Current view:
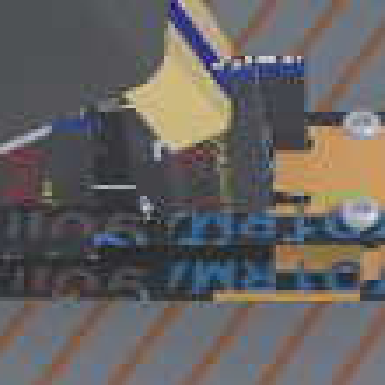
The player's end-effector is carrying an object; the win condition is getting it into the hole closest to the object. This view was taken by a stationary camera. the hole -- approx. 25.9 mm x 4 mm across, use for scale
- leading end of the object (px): (206, 212)
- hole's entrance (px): (238, 200)
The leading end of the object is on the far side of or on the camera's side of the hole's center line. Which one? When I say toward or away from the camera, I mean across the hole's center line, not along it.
camera's side
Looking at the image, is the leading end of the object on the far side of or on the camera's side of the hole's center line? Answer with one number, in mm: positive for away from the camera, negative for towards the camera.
-4.7
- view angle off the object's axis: 52°
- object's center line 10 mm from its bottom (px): (200, 168)
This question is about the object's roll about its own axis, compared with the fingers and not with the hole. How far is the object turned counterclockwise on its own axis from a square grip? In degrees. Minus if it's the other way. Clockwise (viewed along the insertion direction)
0
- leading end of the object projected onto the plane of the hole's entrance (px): (206, 217)
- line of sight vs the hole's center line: 52°
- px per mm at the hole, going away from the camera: 3.5
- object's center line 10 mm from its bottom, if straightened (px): (204, 168)
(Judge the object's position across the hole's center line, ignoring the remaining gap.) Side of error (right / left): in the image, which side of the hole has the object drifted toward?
Left
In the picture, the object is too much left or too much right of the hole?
Too much left
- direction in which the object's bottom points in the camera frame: [0.10, 0.70, 0.70]
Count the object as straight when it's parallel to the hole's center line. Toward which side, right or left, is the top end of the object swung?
left
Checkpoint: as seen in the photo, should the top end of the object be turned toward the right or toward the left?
right
